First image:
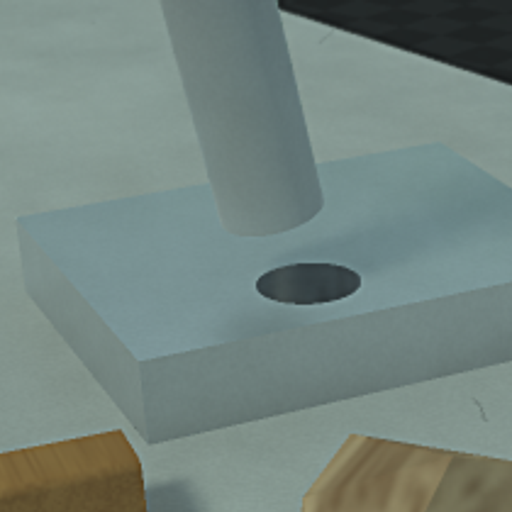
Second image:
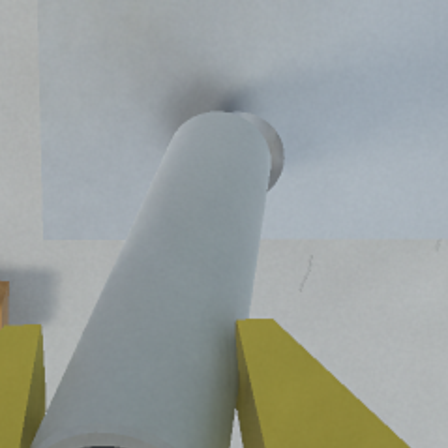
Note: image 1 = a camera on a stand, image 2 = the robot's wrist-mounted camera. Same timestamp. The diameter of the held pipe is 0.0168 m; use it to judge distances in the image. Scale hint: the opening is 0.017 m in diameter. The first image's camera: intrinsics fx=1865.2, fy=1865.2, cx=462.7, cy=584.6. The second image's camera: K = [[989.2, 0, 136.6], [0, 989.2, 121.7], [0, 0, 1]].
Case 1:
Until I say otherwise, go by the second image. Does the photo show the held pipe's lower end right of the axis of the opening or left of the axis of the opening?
Left

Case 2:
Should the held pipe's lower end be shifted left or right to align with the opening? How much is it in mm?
Right, 2.8 mm

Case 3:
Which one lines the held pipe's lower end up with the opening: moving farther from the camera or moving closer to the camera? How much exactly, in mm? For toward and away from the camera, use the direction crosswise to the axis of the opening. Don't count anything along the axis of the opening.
Farther, 4.6 mm

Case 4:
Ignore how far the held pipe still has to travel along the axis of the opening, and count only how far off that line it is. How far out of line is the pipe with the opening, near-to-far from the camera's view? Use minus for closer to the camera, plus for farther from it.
-4.6 mm

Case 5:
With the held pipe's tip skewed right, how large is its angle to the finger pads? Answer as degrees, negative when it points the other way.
11
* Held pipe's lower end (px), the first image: (272, 210)
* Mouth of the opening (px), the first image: (308, 283)
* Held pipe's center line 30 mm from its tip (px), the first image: (225, 28)
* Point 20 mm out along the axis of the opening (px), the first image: (301, 162)
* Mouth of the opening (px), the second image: (235, 158)
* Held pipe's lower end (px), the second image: (218, 161)
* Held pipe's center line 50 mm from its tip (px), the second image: (175, 308)
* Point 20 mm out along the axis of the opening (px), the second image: (249, 200)
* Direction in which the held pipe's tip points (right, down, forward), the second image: [0.18, -0.30, 0.94]
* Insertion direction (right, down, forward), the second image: [-0.01, -0.28, 0.96]
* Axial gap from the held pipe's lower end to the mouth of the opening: 11.8 mm
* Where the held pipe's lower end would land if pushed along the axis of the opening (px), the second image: (212, 139)
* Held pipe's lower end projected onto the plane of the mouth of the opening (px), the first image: (276, 280)

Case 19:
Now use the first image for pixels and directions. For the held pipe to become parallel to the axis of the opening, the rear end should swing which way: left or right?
Right

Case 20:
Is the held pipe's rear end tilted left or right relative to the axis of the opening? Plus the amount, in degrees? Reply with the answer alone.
Left, 10°

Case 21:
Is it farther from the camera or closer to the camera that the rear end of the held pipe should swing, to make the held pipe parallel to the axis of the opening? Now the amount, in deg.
Farther, 5°

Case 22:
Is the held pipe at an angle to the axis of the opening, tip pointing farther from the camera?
Yes
